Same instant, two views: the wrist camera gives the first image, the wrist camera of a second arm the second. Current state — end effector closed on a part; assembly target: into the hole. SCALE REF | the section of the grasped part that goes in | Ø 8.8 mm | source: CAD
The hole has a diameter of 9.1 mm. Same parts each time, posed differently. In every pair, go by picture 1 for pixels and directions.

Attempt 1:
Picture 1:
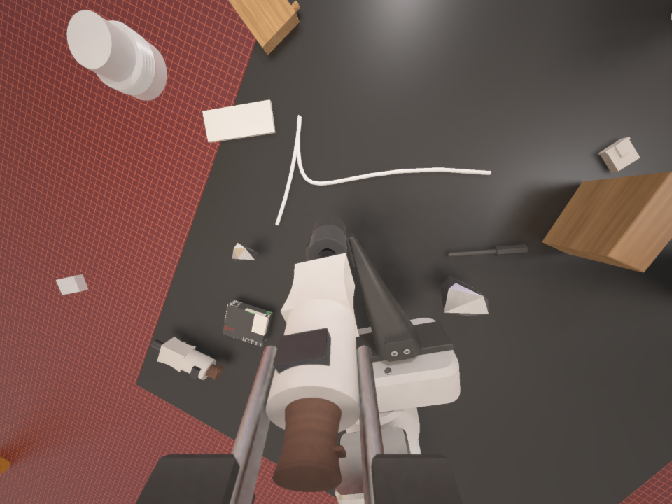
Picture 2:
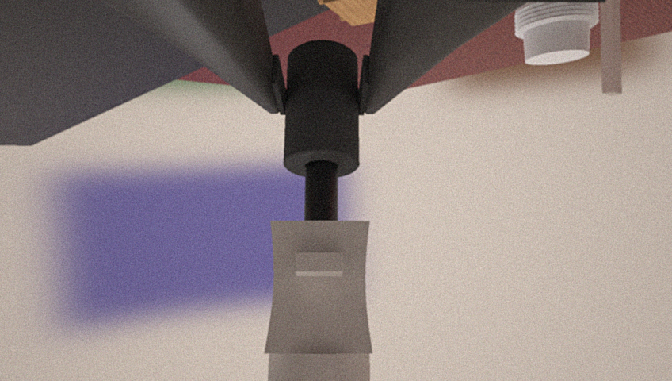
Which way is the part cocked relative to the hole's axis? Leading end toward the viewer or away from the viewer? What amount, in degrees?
0 deg
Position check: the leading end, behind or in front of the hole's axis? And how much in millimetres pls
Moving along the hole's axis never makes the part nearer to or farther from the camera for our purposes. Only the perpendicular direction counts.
0.0 mm
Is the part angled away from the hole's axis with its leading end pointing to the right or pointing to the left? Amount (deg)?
0 deg
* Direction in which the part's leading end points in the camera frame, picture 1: [0.00, -0.51, 0.86]

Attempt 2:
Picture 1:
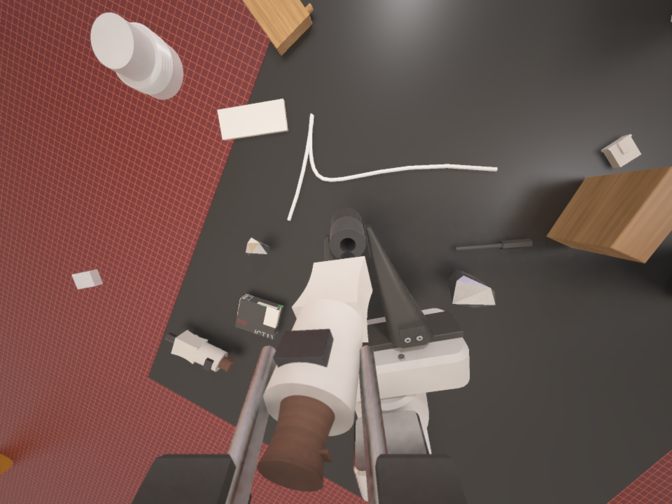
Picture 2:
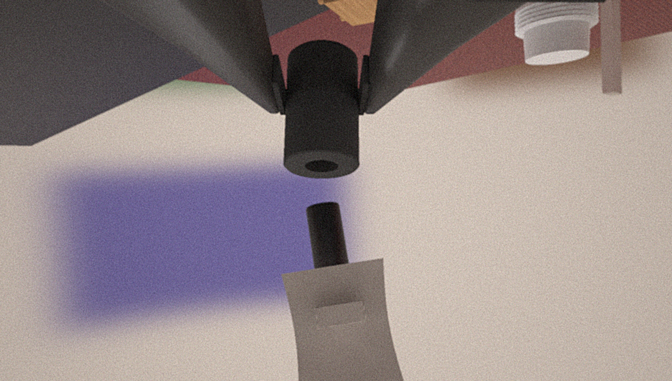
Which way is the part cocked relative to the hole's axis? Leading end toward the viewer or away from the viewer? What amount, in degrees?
Away, 1 deg
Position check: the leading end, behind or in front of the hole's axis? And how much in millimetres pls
Behind, 1.8 mm
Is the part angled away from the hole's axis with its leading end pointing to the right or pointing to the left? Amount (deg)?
Right, 9 deg
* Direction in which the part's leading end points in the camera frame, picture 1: [0.17, -0.50, 0.85]

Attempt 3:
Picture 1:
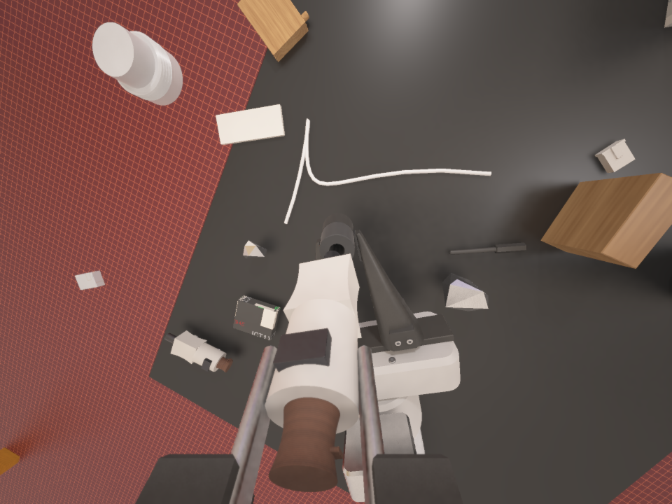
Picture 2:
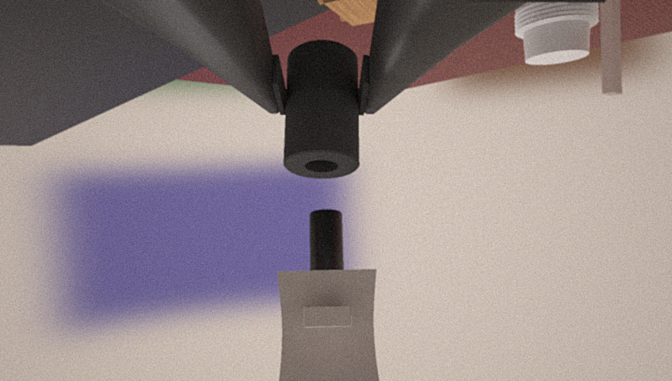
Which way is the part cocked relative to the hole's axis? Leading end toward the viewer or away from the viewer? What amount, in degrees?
0 deg
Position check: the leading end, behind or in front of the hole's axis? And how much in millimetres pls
In front, 2.7 mm
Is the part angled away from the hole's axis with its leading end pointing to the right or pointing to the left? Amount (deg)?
Right, 2 deg
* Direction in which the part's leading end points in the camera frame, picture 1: [0.04, -0.51, 0.86]

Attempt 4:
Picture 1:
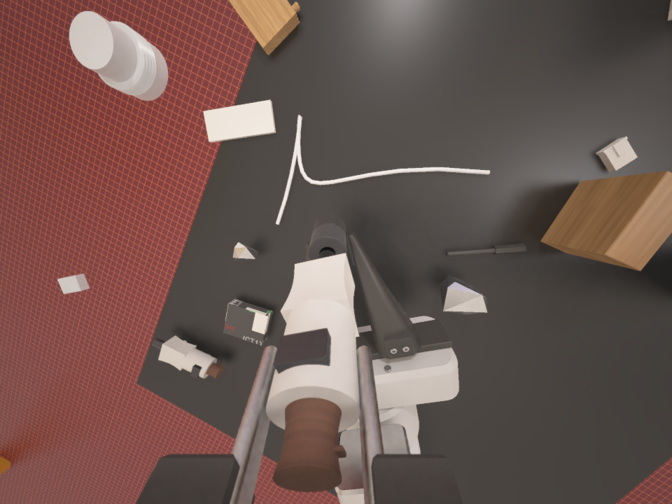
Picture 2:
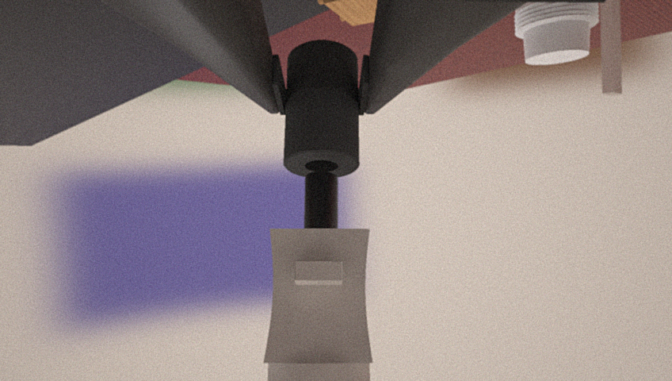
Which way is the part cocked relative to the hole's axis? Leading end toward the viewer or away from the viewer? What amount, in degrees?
0 deg
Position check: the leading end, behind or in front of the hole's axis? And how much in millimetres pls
0.0 mm
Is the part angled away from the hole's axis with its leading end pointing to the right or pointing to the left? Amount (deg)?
0 deg
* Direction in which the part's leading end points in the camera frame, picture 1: [0.00, -0.51, 0.86]

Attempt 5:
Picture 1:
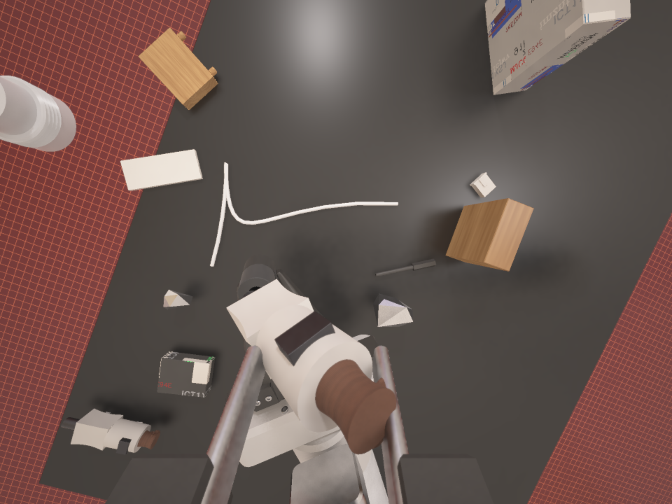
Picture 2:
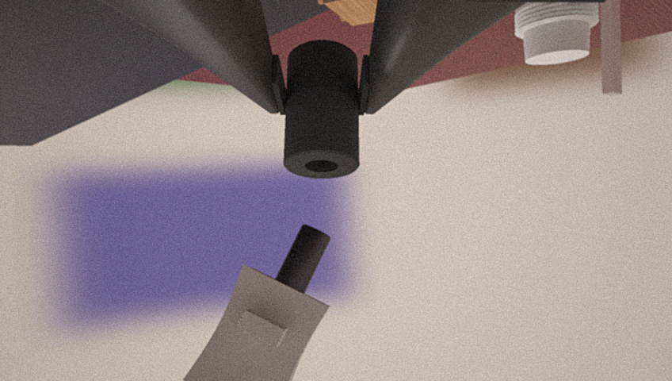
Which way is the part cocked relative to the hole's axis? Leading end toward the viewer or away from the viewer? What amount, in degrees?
Away, 18 deg
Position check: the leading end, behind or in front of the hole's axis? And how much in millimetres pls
In front, 6.6 mm
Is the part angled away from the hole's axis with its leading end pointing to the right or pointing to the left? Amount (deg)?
Left, 19 deg
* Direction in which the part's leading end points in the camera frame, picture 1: [-0.59, -0.15, 0.79]

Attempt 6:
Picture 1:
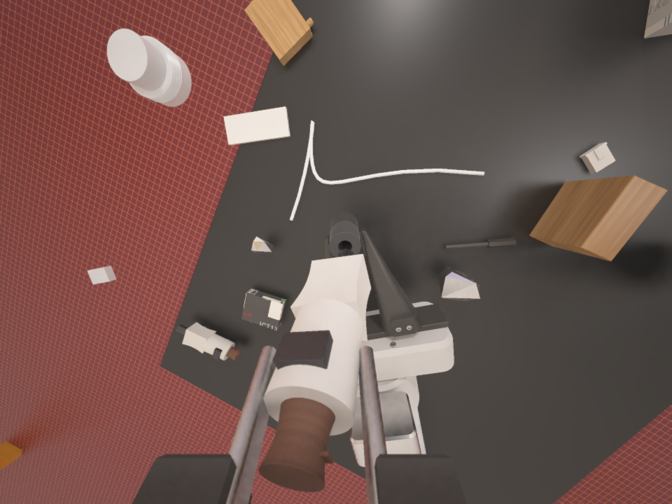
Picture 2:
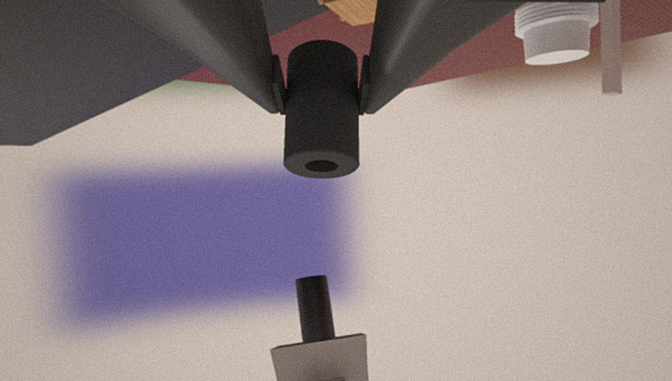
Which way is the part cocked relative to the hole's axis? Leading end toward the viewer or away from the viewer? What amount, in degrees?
Away, 1 deg
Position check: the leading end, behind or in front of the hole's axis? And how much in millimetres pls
In front, 10.8 mm
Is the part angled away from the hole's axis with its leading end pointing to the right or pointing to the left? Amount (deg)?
Right, 9 deg
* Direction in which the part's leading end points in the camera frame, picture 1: [0.15, -0.52, 0.84]
